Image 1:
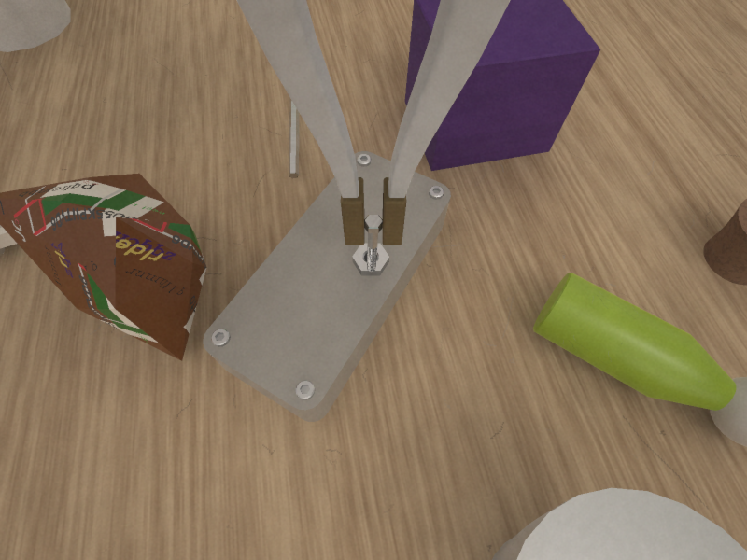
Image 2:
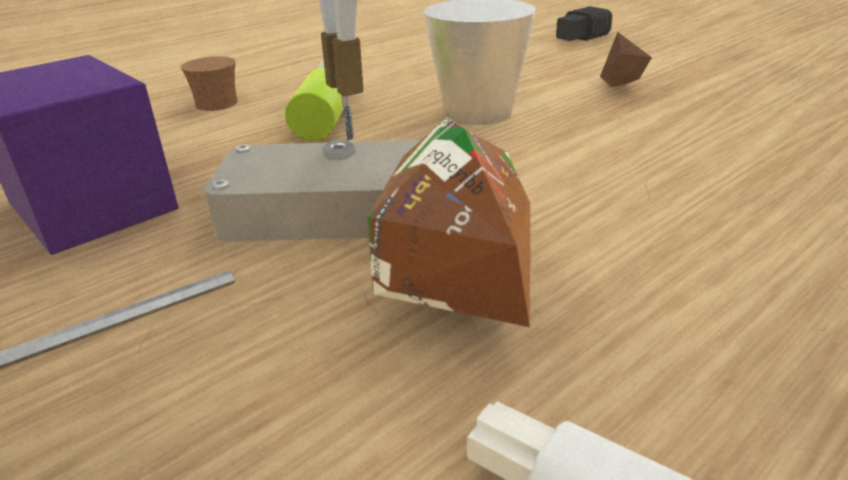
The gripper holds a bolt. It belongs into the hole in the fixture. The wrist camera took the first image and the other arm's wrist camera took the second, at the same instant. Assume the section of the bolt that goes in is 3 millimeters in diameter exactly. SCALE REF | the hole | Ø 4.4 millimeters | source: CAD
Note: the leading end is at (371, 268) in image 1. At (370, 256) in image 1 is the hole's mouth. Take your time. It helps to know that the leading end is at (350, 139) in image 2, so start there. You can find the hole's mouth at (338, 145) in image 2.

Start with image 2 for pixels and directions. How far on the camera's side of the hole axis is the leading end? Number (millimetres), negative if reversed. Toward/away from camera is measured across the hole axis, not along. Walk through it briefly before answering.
Image 2: leading end at (350, 139), hole at (338, 145)
Image 1: leading end at (371, 268), hole at (370, 256)
Let g be the gap along the axis, d the offset away from image 2's camera, and s the offset to the right in image 2
s ≈ 4.7 mm
In image 2 it looks 2.1 mm out along the axis: 0.92 g + 0.38 d = 2.1
In image 1 it looks 0.2 mm across the axis (right is positive): 0.93 d - 0.36 s = 0.2
Solving: g = 1.4 mm, d = 2.0 mm
Answer: -2.0
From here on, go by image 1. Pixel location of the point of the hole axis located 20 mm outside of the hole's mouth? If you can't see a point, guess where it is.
(371, 219)
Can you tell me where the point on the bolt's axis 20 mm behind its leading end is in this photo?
(373, 230)
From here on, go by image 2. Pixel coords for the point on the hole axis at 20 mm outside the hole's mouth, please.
(332, 92)
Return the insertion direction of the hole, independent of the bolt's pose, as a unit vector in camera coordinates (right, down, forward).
[0.03, 0.85, 0.52]
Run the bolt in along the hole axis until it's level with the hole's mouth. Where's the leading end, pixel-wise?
(350, 142)
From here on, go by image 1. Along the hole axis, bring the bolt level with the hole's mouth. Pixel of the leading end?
(371, 270)
